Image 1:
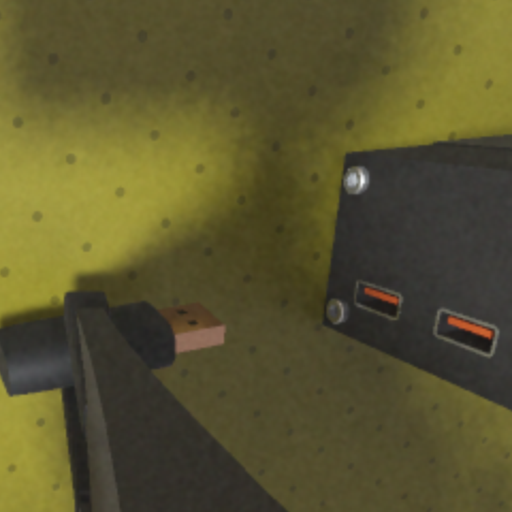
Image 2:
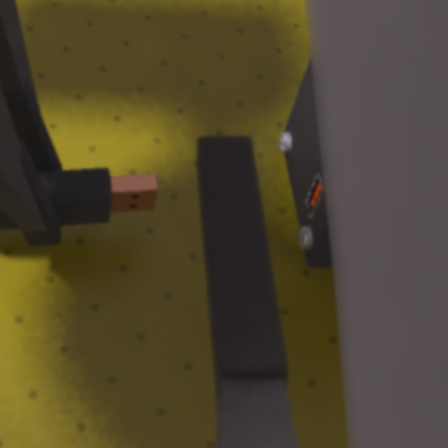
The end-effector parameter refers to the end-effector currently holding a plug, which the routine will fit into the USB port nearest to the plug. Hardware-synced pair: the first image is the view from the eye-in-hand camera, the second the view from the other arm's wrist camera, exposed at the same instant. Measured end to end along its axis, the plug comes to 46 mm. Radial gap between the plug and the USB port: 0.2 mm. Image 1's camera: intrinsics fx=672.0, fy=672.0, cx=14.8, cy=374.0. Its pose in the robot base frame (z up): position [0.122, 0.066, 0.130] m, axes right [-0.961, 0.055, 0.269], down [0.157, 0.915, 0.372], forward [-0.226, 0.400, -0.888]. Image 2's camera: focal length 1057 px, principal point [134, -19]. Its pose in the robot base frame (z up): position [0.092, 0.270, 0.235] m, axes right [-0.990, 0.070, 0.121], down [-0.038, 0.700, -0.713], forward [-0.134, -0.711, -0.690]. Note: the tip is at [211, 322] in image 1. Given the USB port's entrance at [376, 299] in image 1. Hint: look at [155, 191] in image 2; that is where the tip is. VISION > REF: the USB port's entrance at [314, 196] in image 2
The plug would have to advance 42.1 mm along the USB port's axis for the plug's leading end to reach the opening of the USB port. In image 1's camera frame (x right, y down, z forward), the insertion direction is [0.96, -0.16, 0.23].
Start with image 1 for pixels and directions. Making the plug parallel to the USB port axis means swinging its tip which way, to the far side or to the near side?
Far side
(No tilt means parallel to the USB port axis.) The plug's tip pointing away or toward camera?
toward
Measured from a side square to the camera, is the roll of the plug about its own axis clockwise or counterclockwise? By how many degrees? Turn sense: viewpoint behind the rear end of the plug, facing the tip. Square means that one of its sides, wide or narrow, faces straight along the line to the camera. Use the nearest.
31° clockwise
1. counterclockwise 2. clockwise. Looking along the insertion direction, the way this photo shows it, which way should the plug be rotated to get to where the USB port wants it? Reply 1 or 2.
1
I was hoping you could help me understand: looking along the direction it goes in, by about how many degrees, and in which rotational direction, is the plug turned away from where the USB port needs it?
7° clockwise
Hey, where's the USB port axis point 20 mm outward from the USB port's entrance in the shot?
[300, 311]
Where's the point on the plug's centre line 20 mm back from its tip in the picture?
[122, 339]
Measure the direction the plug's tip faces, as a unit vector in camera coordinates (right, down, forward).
[0.97, -0.19, 0.16]
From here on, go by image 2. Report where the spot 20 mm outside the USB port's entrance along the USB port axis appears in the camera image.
[239, 195]
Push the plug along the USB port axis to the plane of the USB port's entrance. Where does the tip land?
[313, 193]
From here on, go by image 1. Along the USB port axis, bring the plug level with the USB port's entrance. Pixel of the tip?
[377, 296]
